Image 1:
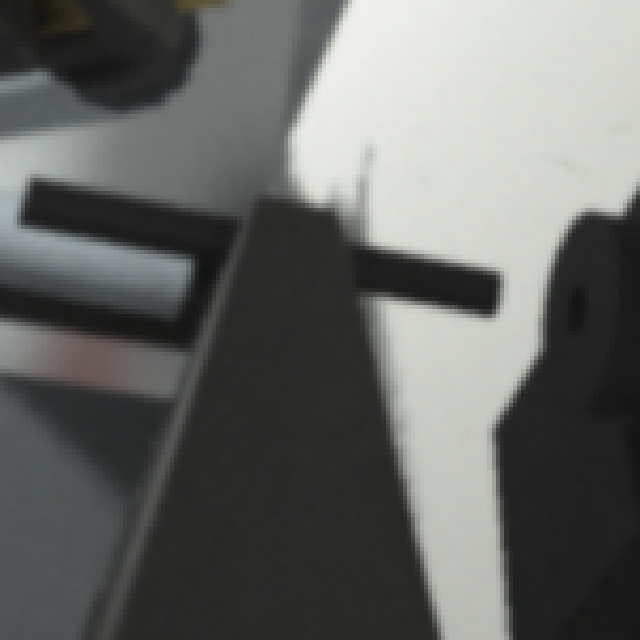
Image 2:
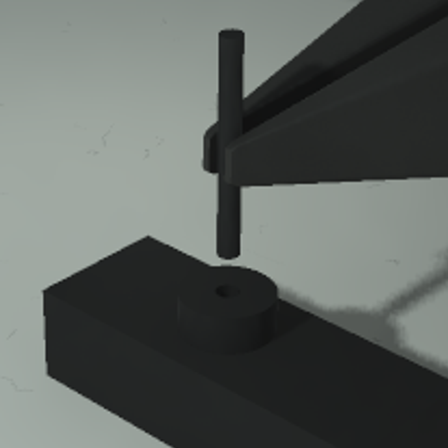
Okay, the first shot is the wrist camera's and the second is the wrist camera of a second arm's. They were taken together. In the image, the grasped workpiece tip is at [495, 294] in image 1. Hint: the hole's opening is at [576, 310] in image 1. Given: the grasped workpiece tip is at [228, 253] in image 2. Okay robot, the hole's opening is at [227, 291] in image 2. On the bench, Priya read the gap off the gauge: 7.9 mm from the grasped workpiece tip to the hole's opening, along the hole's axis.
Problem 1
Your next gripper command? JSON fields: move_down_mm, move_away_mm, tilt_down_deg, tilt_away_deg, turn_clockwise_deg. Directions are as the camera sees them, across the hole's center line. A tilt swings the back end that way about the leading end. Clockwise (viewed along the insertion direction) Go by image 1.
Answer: {"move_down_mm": 0.0, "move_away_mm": 0.0, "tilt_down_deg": 1, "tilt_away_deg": 0, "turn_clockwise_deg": 0}
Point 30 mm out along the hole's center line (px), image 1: [252, 249]
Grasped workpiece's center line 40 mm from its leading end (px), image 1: [42, 204]
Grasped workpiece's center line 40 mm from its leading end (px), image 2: [231, 42]
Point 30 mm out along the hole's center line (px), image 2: [231, 140]
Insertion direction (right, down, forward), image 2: [0.04, 0.84, 0.54]
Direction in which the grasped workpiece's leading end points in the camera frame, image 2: [0.05, 0.84, 0.55]
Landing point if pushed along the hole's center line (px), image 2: [227, 291]
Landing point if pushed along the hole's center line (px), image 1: [576, 310]

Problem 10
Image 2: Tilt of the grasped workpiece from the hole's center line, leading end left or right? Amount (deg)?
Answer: Right, 1 degree
